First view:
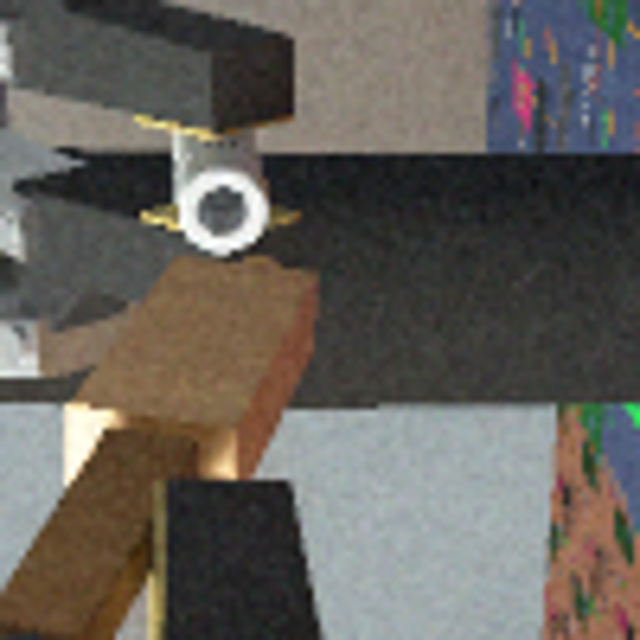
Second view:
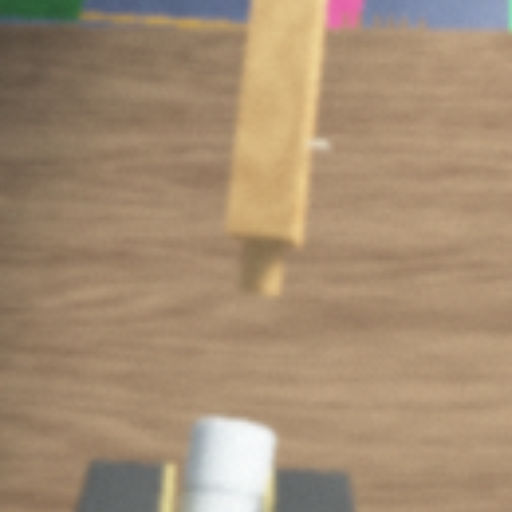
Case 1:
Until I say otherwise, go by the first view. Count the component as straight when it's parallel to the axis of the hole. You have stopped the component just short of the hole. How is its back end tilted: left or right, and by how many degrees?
Left, 15°
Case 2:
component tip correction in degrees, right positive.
-15
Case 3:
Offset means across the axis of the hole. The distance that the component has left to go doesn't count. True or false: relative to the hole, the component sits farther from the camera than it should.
True
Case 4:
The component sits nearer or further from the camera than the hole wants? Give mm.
Further, 0.7 mm.
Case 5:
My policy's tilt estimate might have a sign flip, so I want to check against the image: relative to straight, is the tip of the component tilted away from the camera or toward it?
The tip is tilted away from the camera.
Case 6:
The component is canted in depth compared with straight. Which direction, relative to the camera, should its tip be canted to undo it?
Toward the camera
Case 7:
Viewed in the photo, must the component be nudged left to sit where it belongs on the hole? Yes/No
Yes
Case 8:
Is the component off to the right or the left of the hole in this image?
The right
